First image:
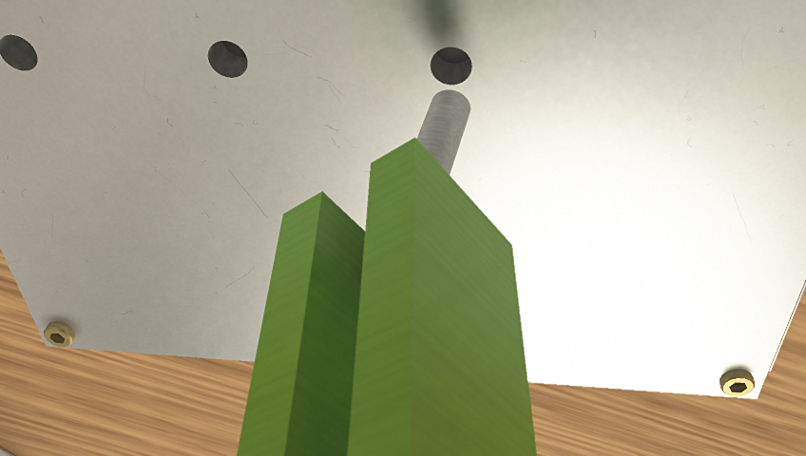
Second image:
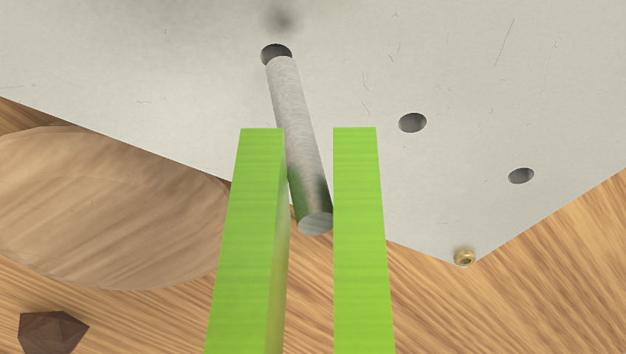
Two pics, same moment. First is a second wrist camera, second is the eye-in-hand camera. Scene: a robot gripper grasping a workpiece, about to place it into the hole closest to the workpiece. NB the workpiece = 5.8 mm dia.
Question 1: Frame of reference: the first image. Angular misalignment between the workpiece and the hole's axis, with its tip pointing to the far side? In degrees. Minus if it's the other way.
-6

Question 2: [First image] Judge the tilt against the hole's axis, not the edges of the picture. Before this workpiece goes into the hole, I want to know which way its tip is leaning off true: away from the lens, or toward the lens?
Toward the lens
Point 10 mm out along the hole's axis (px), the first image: [446, 100]
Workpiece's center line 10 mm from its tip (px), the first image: [435, 149]

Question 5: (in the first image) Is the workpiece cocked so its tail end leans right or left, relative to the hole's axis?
Left

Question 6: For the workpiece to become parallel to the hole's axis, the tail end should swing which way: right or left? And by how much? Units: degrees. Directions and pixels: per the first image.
Right, 7 deg
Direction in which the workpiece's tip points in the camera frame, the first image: [0.25, -0.69, 0.68]
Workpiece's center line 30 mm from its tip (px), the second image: [310, 197]
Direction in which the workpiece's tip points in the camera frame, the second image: [-0.18, -0.76, 0.63]
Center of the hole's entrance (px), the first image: [451, 66]
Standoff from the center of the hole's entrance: 6.7 mm
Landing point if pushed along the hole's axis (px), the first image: [454, 83]
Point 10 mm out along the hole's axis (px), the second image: [275, 92]
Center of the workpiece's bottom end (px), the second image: [281, 68]
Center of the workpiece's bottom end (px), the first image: [450, 106]

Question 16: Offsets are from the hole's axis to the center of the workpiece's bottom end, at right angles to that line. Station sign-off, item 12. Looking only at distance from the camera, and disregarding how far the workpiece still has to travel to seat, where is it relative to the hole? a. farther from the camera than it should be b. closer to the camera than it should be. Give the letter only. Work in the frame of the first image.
a

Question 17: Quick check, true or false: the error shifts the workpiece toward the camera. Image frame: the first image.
False
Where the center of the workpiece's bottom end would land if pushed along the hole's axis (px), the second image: [281, 45]
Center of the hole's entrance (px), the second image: [276, 56]

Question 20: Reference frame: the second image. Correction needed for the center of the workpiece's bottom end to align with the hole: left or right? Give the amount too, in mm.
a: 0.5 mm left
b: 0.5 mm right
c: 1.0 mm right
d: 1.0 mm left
d

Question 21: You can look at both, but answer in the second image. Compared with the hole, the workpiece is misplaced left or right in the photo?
Right
